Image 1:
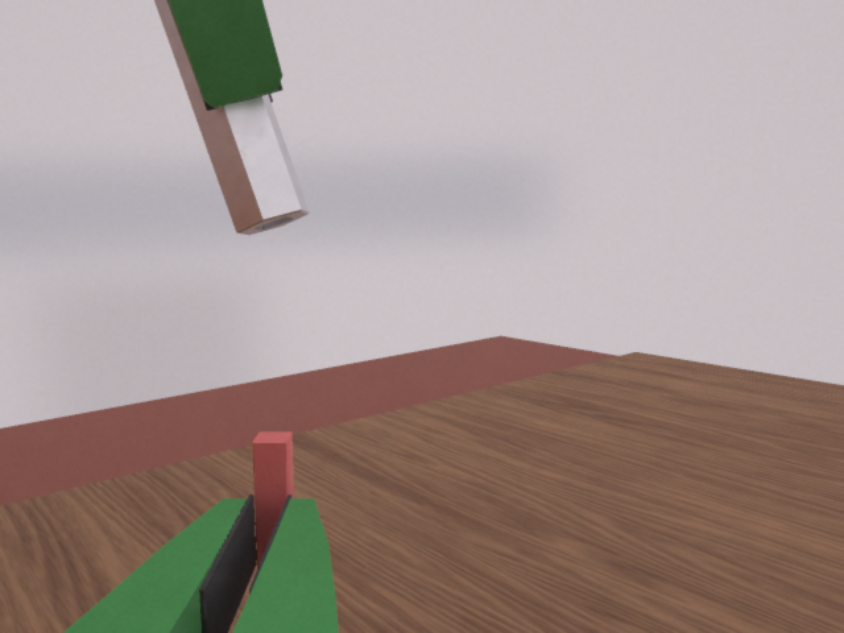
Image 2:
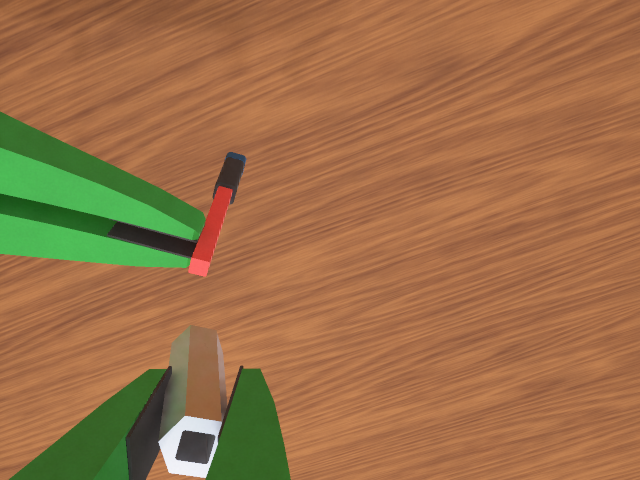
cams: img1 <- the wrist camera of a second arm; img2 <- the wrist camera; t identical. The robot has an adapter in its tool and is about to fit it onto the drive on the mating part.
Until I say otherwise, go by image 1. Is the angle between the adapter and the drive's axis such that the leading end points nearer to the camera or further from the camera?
nearer
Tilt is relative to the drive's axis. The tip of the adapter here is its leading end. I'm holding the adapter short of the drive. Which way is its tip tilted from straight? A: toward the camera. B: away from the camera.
A
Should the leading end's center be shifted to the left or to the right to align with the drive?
left
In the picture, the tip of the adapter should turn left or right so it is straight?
left
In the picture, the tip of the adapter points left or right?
right
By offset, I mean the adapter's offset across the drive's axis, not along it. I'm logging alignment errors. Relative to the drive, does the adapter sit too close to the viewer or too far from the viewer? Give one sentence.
It sits too far from the viewer.
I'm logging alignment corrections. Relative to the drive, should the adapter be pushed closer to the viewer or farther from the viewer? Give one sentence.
It should be pushed closer to the viewer.
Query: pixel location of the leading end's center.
(274, 223)
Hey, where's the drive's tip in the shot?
(272, 437)
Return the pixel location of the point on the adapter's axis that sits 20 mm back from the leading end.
(238, 122)
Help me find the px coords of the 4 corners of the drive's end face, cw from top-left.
(259, 431), (292, 431), (286, 442), (251, 442)
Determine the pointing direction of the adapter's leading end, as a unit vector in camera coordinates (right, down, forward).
[0.33, 0.94, 0.04]
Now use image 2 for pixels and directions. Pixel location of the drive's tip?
(198, 267)
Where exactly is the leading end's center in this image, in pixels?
(197, 347)
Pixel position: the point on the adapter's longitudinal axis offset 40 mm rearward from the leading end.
(196, 421)
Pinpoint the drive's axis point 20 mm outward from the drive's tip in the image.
(187, 301)
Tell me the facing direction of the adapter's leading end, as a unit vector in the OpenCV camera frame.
[-0.20, -0.22, 0.96]
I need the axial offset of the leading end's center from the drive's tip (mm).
39 mm
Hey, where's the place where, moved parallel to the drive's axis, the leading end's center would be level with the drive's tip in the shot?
(219, 272)
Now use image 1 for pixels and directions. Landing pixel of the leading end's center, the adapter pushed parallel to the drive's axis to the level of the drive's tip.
(280, 425)
